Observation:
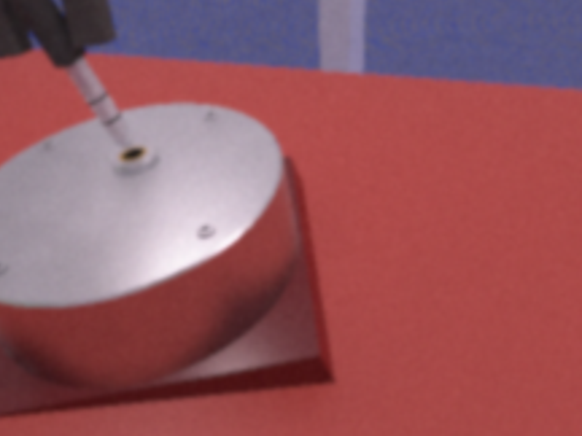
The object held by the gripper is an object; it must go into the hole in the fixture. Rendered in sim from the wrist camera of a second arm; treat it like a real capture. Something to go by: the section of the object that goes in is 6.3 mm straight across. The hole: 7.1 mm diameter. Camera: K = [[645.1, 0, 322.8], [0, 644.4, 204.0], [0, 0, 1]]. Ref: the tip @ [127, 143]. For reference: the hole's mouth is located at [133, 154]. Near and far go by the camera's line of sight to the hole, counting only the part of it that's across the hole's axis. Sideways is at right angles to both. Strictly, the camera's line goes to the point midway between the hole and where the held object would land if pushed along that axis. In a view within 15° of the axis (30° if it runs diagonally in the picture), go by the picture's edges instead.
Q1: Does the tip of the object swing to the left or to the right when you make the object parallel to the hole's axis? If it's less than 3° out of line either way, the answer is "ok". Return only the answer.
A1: Left

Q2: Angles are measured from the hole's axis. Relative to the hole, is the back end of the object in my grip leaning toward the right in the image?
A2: No

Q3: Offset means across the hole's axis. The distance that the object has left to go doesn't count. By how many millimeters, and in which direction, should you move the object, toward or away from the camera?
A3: 2.9 mm toward the camera

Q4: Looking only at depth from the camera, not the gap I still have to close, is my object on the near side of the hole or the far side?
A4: It's on the far side.

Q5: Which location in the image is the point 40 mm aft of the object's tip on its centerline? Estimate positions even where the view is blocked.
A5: [50, 28]

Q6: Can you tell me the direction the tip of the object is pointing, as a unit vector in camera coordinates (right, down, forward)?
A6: [0.36, 0.74, 0.57]

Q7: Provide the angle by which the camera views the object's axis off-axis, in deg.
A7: 68°

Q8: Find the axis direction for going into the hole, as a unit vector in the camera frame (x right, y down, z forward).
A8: [0.13, 0.79, 0.60]

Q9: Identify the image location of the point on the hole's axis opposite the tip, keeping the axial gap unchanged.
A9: [130, 146]

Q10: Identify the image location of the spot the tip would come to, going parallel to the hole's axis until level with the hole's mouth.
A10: [130, 150]
